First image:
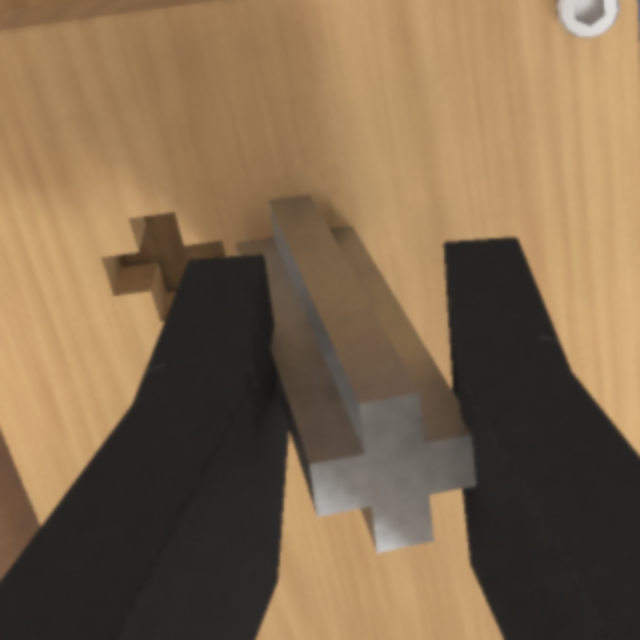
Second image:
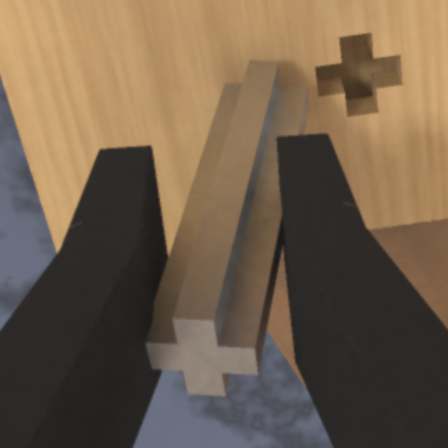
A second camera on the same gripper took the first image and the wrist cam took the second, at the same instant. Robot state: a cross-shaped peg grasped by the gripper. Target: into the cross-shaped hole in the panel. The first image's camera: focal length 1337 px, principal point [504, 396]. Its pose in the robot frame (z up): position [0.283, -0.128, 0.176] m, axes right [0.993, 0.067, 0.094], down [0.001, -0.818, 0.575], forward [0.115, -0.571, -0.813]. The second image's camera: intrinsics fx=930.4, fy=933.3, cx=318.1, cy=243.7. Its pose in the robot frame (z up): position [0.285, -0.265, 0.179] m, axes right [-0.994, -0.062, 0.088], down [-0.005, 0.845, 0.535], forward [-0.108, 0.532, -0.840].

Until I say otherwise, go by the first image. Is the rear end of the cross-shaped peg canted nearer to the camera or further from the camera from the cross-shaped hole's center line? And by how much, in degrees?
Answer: nearer, 12 degrees
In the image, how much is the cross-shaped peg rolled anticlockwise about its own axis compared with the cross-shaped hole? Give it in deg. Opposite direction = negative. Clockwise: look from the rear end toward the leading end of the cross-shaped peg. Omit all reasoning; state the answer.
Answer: -5
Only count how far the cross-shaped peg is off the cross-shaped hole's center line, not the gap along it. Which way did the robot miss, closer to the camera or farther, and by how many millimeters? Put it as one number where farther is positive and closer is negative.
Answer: -5.8 mm
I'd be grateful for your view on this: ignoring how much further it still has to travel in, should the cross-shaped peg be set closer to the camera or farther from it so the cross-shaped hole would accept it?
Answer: farther
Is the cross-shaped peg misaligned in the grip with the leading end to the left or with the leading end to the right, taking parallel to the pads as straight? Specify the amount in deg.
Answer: left, 11 degrees
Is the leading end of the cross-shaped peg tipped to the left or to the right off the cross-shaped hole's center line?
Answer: left
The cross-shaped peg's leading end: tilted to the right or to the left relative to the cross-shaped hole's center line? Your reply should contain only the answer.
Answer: left
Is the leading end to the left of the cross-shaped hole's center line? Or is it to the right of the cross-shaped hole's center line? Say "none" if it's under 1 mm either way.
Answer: right
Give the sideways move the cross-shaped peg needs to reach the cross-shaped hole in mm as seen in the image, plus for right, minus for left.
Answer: -14.2 mm
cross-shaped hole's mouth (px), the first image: [167, 268]
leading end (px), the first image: [296, 253]
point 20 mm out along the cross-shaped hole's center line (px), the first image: [146, 364]
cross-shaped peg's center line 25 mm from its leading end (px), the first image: [333, 333]
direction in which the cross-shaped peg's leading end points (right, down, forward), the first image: [-0.28, -0.41, 0.87]
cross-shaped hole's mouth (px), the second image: [359, 75]
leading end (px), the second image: [267, 96]
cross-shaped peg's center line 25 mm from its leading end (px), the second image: [242, 194]
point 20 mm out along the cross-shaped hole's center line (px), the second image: [376, 128]
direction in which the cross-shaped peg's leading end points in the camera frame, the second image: [0.10, -0.67, 0.73]
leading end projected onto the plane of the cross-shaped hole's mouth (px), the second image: [266, 92]
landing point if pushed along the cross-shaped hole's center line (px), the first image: [297, 245]
